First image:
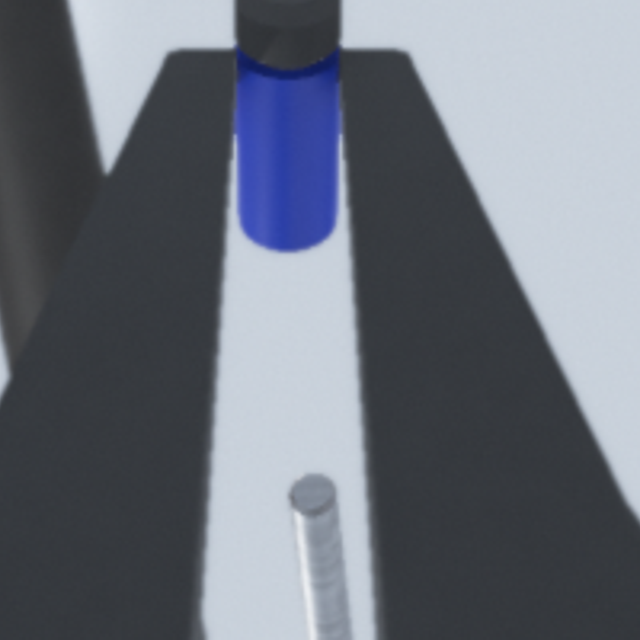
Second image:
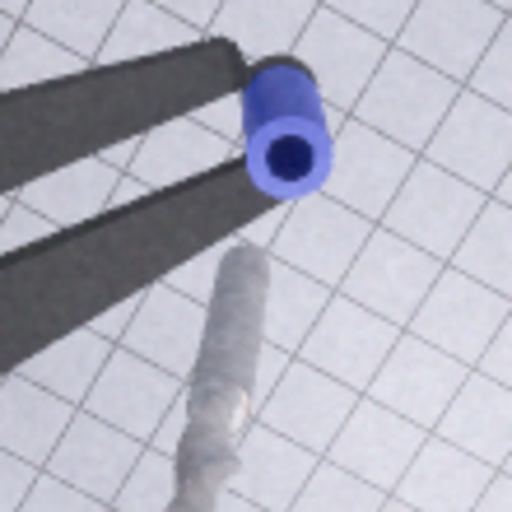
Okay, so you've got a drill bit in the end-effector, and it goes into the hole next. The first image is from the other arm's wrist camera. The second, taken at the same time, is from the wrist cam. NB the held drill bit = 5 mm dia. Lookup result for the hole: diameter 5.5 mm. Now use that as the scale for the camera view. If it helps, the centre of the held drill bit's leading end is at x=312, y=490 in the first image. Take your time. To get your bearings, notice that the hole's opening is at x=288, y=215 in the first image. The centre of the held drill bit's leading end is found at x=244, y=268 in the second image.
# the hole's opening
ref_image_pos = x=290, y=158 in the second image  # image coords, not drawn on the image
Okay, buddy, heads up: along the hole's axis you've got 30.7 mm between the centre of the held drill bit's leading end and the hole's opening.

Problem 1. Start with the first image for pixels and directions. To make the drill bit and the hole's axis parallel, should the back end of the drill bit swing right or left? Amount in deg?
left, 5.5°

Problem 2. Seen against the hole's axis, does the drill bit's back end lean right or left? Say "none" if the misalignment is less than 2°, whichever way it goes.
right

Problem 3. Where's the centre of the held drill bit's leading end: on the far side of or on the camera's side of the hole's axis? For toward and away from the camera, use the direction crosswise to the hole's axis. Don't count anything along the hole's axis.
camera's side

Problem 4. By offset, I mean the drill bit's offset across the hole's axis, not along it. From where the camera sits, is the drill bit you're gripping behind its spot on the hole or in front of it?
In front

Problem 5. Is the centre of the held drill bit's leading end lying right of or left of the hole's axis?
right

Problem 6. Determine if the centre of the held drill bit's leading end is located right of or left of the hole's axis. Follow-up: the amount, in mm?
right, 3 mm
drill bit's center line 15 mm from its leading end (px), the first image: x=325, y=596
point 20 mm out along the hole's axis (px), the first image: x=288, y=368
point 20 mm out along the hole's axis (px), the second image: x=301, y=225
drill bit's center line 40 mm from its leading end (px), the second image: x=210, y=452
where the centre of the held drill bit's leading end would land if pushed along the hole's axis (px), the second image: x=235, y=158
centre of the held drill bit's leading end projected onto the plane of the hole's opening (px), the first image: x=315, y=258

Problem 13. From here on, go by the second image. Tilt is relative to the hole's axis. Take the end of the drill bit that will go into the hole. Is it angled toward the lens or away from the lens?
Away from the lens
